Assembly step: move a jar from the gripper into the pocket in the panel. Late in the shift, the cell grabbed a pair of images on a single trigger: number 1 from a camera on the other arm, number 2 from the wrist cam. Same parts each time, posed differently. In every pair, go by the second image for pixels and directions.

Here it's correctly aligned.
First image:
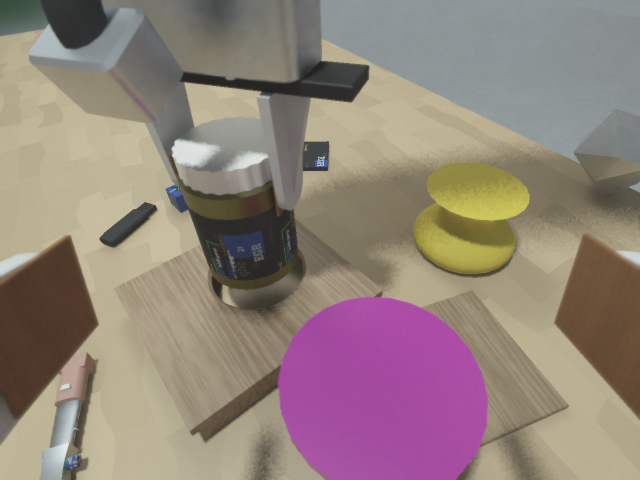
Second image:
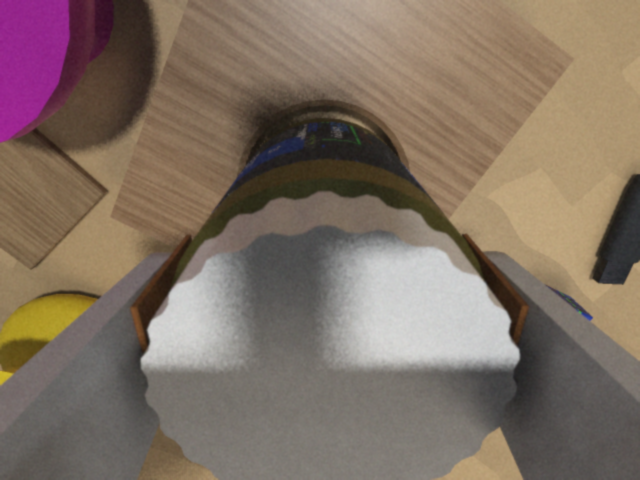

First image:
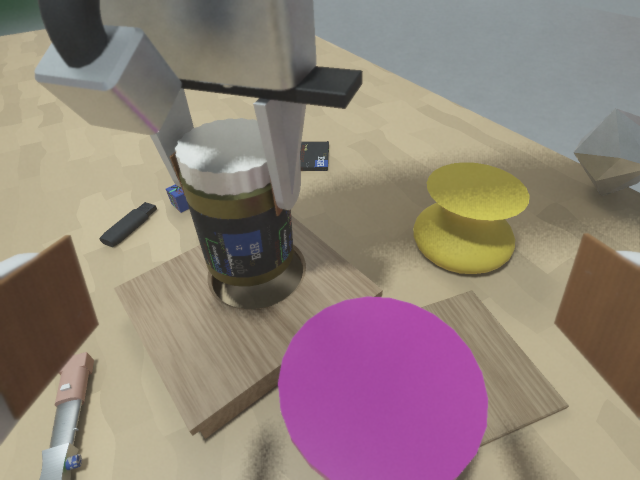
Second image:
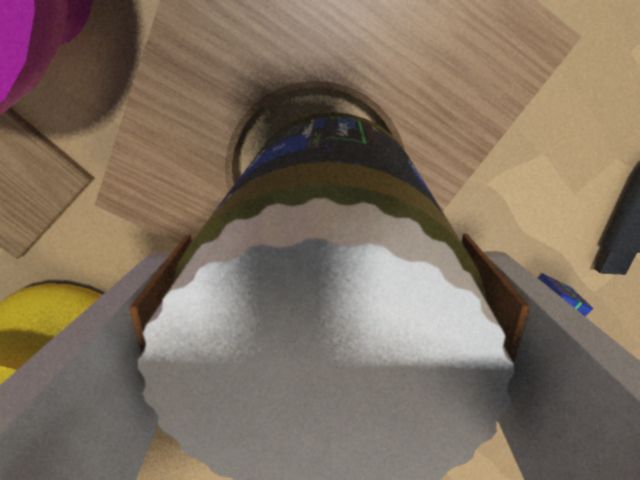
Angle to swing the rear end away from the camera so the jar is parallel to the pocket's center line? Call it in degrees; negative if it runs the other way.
0
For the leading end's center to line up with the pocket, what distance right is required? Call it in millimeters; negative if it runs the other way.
-5.2

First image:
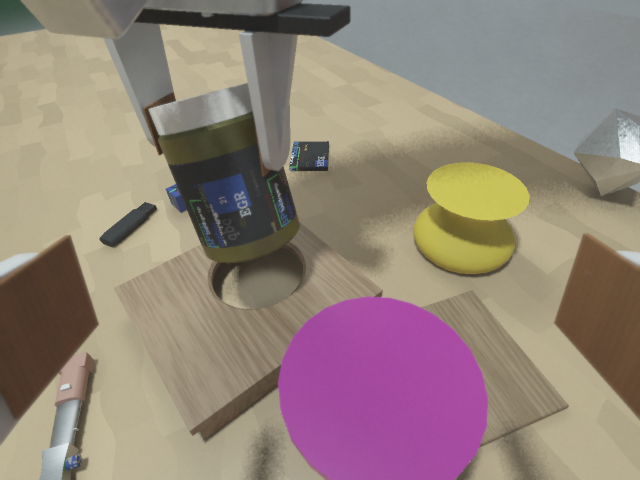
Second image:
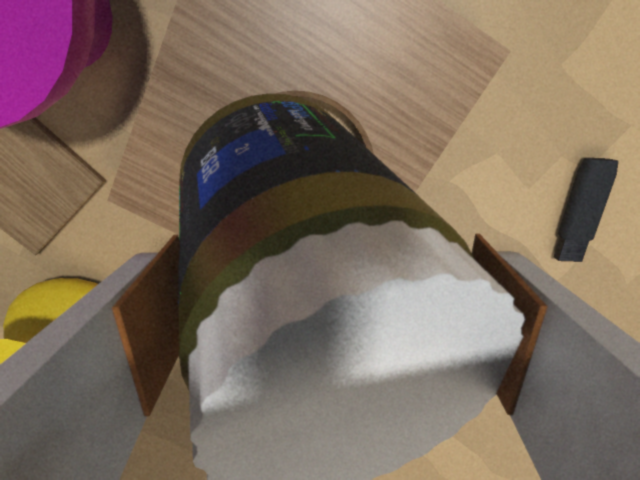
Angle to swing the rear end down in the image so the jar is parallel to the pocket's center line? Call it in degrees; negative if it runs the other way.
-12
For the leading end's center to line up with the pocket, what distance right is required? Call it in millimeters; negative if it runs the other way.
+6.4
